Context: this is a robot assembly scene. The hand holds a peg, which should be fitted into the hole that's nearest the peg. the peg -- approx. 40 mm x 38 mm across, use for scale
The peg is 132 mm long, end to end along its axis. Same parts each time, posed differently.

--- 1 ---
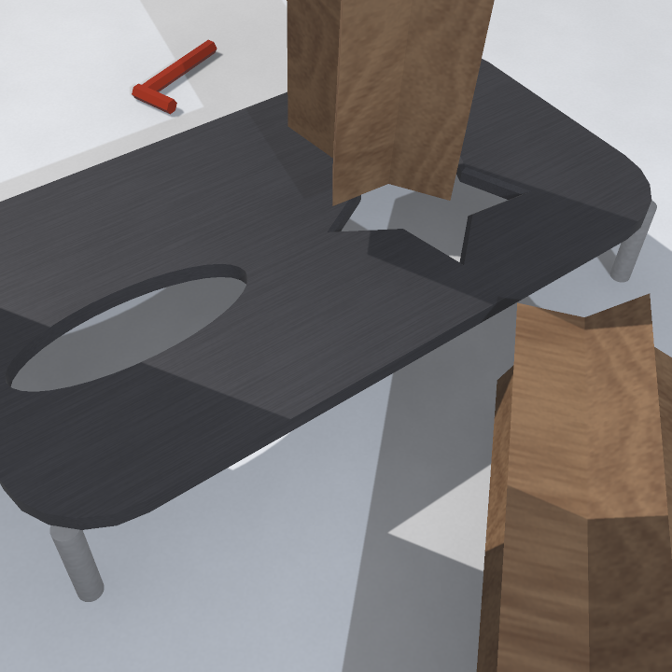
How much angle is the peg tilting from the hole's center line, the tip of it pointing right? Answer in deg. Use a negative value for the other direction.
-2

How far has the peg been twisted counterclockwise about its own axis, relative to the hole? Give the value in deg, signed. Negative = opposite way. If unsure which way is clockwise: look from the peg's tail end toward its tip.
24

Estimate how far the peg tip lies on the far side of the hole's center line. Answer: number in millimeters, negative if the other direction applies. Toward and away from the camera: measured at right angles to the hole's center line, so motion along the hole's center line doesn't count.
-2.1

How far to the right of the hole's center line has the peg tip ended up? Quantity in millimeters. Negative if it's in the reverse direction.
-9.3

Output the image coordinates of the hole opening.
(419, 189)

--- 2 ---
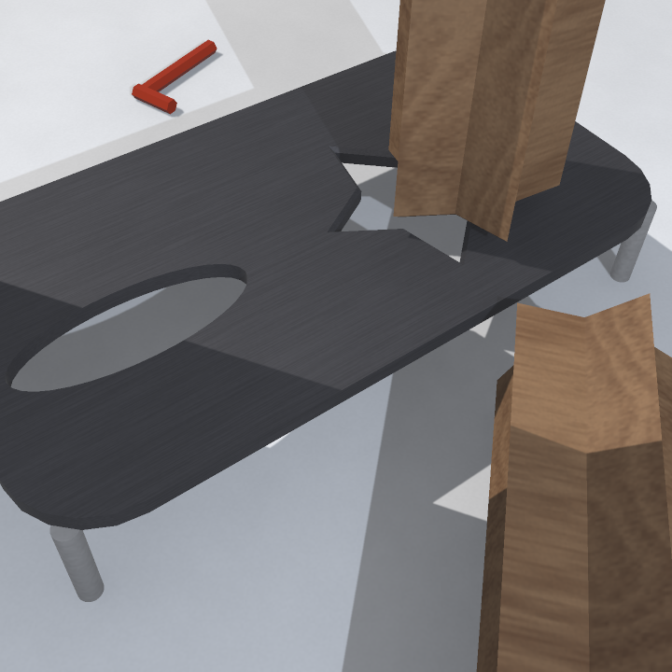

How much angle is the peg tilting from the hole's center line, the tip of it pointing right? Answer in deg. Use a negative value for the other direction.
1

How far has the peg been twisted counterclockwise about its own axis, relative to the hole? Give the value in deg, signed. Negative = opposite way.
0

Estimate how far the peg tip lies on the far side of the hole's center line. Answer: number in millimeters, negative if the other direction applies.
-1.2

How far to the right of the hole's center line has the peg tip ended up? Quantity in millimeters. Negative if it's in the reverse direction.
10.4

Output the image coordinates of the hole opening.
(419, 189)
